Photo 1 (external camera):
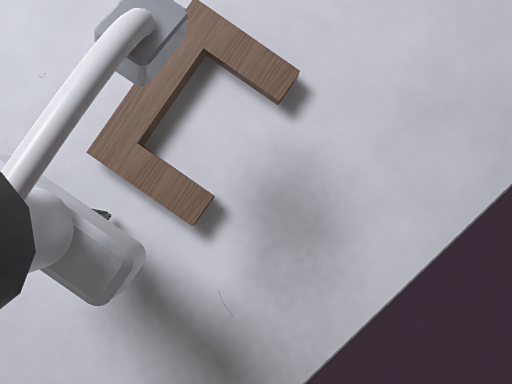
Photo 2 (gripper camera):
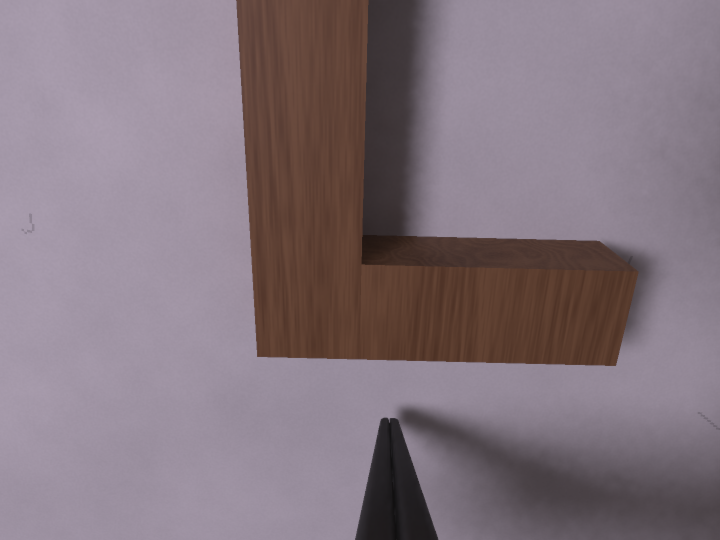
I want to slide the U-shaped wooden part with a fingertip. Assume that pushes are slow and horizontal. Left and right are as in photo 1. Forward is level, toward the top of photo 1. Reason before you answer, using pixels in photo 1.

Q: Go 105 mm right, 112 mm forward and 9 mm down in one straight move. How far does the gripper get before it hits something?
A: Path of the gripper's tip: (106, 217) to (246, 71)
Height above the table: 8 mm to 0 mm
After 30 mm, a finger hits the U-shaped wooden part at (136, 186).
Answer: About 30 mm
